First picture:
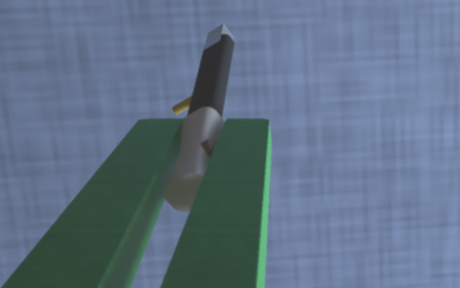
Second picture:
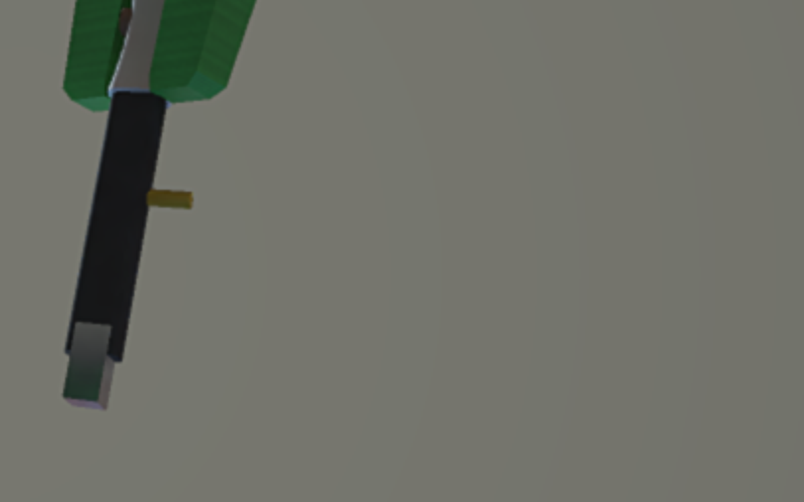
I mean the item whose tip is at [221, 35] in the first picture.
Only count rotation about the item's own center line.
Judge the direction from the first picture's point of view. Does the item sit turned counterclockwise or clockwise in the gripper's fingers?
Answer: counterclockwise
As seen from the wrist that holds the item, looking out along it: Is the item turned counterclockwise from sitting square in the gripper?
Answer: yes
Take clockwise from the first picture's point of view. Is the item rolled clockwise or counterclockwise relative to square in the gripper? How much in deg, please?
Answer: counterclockwise, 30°
